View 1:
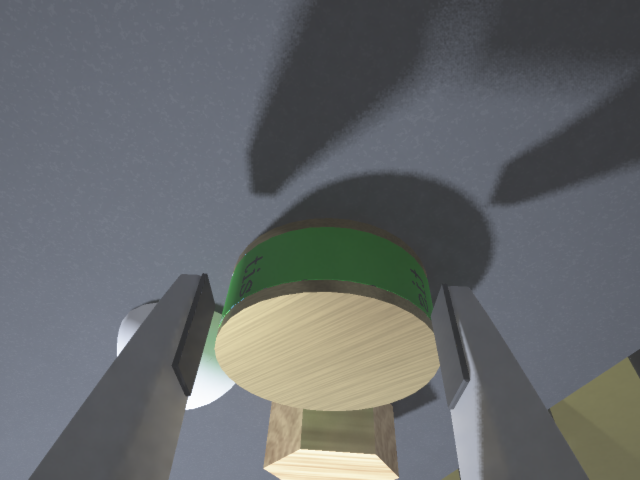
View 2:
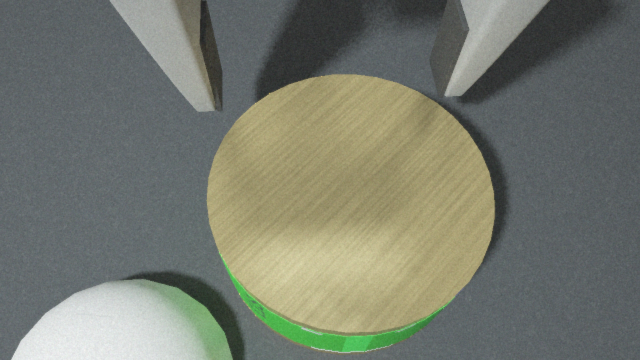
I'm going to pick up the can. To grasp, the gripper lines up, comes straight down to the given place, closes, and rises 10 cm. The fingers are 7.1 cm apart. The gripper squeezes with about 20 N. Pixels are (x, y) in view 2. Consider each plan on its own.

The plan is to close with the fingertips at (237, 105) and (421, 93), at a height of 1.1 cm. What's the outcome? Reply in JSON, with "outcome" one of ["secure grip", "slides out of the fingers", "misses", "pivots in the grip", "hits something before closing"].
{"outcome": "slides out of the fingers"}

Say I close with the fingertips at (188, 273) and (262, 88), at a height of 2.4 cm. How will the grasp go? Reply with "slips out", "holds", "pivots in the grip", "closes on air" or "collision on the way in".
slips out
